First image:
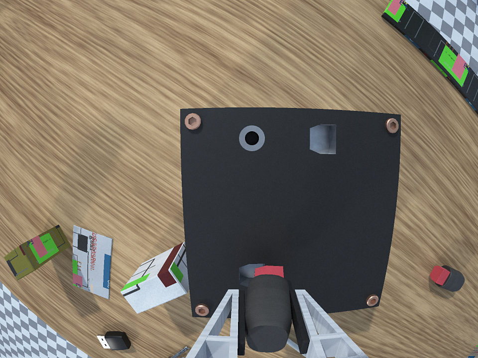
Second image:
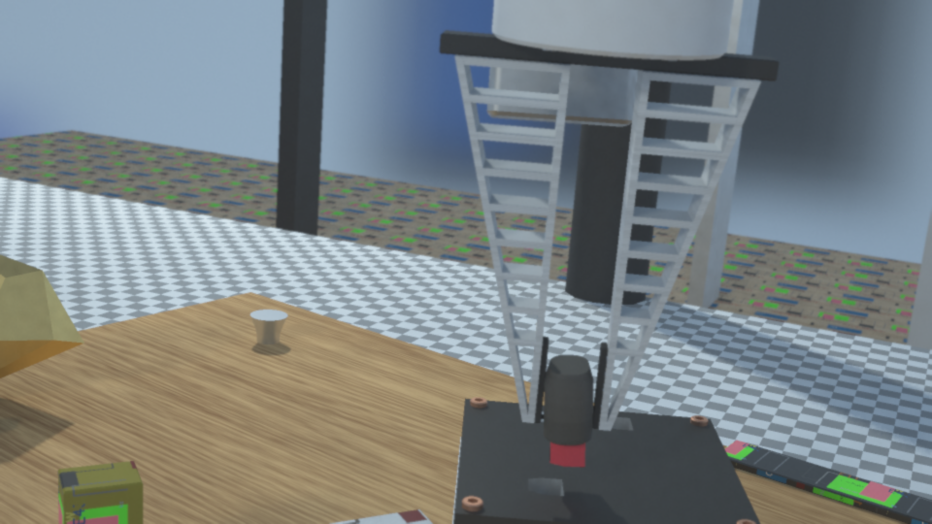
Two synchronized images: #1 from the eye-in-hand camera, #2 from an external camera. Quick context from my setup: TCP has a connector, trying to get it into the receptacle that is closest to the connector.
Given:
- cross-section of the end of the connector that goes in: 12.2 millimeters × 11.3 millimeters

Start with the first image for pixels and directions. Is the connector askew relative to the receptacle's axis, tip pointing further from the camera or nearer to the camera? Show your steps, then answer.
If it were straight, the connector would be seen about 30° from end-on
It's seen about 37° from end-on
Its rear end leans 37 - 30 = 7° further from the camera, so its tip points nearer to the camera
=> Nearer
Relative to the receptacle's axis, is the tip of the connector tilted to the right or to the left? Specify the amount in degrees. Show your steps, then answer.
Tip at x=268, y=276
30 mm back along its center line: x=267, y=329
If it were straight, that would be at x=275, y=320
The difference has a component of 9.3 px to the left
At about 3.07 px/mm, that's 9.3 / 3.07 = 3.0 mm
Its rear end leans asin(3.0 / 30) = 6° that way, so its tip points to the right
=> Right, 6°
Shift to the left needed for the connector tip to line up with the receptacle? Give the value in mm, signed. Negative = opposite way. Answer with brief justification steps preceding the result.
Tip at x=268, y=276, receptacle at x=251, y=275
Gap along the axis ≈ 9.1 mm
Pushed straight in, it lands at x=266, y=267
Its miss has a component of 15.5 px to the right
Scale that way ≈ 2.22 px/mm
Offset = 15.5 / 2.22 = 7.0 mm
=> 7.0
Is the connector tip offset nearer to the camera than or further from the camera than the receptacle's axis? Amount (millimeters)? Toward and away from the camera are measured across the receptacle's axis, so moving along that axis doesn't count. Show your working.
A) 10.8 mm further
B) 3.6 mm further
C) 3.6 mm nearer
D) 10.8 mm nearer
The first image: tip at x=268, y=276, receptacle at x=251, y=275
The second image: tip at x=567, y=457, receptacle at x=545, y=486
Let g be the gap along the axis, d the offset away from the first image's camera, and s the offset to the right in the first image
s ≈ 7.0 mm
In the first image it looks 0.9 mm out along the axis: 0.49 g + 0.87 d - 0.05 s = 0.9
In the second image it looks 10.3 mm out along the axis: 0.91 g - 0.42 d + 0.08 s = 10.3
Solving: g = 9.0 mm, d = -3.6 mm
=> C
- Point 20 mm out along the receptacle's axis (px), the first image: x=253, y=300
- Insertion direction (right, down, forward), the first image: [-0.01, -0.15, 0.99]
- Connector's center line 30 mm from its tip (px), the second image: x=569, y=377
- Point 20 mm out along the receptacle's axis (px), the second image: x=551, y=430
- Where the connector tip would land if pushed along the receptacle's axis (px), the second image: x=564, y=482
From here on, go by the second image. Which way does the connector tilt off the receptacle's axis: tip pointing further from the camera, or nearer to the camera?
Further
